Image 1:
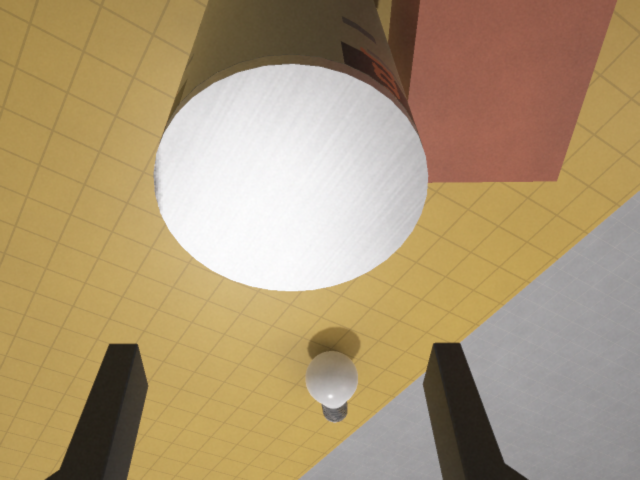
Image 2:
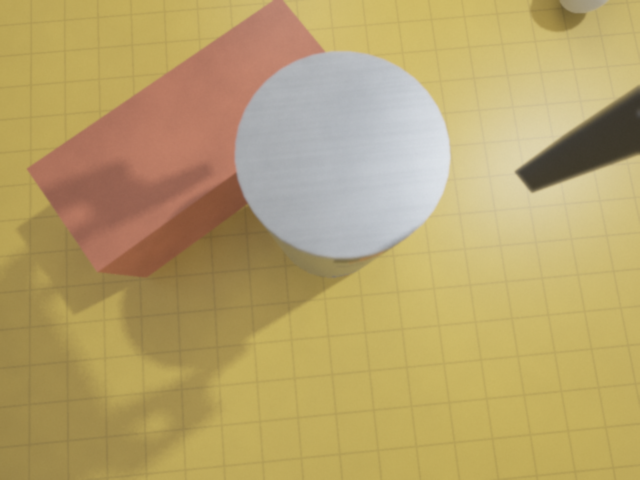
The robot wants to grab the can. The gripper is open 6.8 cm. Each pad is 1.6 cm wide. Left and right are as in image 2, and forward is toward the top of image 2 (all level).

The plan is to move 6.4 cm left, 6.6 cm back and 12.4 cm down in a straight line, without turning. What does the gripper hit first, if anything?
The can
